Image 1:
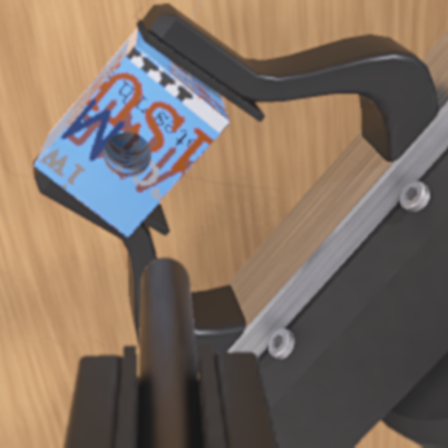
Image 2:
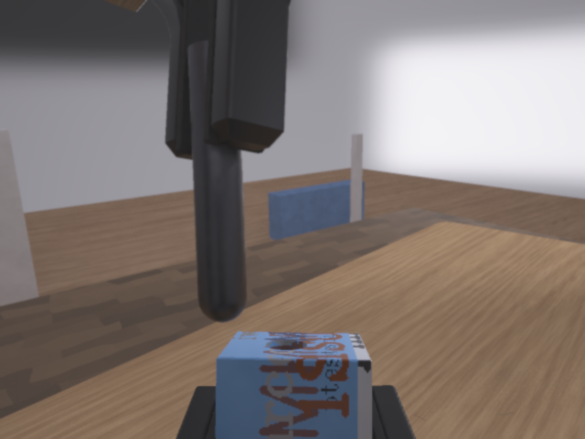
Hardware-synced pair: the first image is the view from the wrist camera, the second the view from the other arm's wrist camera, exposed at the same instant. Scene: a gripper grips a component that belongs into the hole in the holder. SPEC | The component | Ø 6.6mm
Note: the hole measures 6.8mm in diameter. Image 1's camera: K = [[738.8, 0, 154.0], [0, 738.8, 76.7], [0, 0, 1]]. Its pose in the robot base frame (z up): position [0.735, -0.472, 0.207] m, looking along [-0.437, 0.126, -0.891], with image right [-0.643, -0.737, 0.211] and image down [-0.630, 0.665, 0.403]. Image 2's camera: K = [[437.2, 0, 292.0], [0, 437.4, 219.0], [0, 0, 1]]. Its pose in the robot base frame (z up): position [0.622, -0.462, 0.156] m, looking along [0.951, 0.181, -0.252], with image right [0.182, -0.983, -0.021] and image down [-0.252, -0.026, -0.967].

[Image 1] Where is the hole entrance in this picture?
(127, 155)

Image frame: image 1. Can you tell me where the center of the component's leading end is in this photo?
(165, 269)

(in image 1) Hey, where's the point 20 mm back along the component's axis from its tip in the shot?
(167, 365)

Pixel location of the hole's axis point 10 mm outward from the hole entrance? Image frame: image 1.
(124, 180)

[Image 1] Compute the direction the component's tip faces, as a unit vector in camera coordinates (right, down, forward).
[0.00, -0.28, 0.96]

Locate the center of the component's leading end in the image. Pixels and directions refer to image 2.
(223, 321)

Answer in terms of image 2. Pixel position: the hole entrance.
(286, 344)

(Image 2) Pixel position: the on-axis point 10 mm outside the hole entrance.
(286, 283)

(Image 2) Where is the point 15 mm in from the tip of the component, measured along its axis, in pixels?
(219, 209)

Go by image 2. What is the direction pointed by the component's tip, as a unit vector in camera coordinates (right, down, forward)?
[0.04, 1.00, 0.00]

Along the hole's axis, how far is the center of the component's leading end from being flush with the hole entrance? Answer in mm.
6 mm

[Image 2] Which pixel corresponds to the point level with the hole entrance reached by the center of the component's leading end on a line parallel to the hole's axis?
(223, 368)

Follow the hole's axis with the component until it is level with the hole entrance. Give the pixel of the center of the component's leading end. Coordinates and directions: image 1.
(164, 249)

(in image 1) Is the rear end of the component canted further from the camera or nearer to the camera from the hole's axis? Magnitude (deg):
3 degrees further

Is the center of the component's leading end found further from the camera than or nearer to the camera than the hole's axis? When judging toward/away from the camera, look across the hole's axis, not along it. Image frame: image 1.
Further

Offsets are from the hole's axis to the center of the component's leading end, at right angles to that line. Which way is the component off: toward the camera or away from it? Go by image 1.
Away from the camera, 14 mm.

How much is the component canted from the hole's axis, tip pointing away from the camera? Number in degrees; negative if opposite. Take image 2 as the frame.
2

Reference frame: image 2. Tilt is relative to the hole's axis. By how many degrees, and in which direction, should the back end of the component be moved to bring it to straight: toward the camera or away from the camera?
2°, away from the camera
